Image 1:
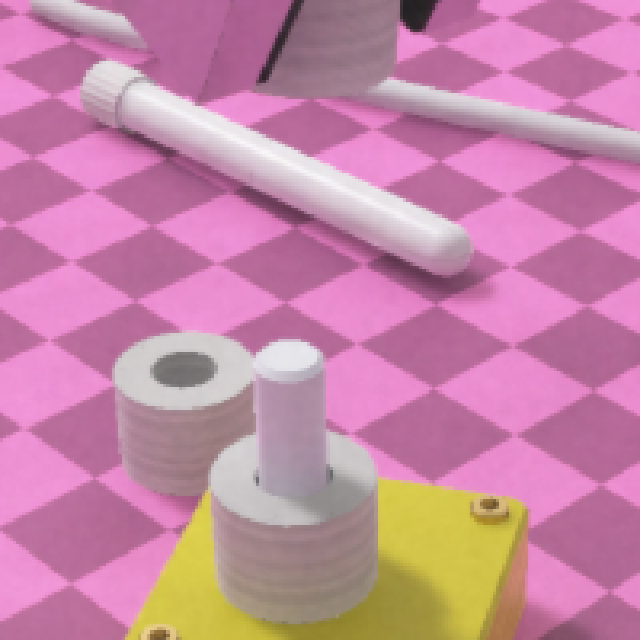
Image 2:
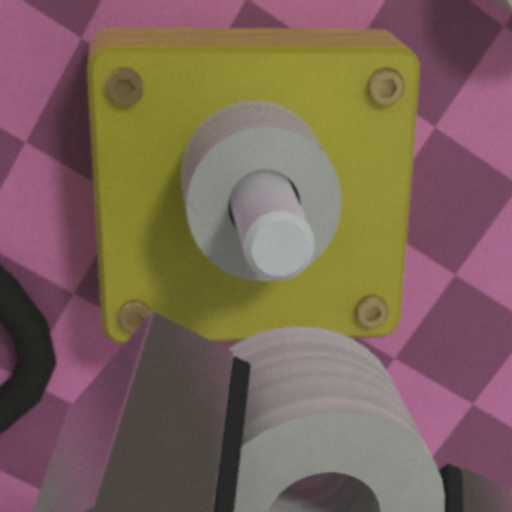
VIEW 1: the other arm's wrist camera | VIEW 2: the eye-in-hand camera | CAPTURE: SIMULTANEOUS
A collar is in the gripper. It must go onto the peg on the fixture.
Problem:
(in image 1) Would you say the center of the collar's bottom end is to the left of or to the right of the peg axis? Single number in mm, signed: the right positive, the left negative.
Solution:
2.4
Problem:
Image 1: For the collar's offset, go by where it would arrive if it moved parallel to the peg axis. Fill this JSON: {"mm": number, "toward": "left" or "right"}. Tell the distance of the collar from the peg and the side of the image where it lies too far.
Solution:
{"mm": 2.4, "toward": "right"}
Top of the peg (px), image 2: (280, 248)
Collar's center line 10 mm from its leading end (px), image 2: (308, 480)
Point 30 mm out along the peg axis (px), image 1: (281, 148)
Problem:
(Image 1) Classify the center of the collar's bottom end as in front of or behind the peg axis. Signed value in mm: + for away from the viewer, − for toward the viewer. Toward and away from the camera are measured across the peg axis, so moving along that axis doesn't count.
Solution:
-5.2
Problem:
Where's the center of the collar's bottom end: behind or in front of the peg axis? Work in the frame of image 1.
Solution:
In front
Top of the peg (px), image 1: (288, 355)
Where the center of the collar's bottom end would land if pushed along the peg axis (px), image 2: (247, 277)
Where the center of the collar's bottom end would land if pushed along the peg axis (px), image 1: (308, 377)
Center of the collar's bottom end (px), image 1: (298, 59)
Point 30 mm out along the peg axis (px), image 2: (312, 336)
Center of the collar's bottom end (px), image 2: (289, 427)
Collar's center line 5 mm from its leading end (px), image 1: (300, 18)
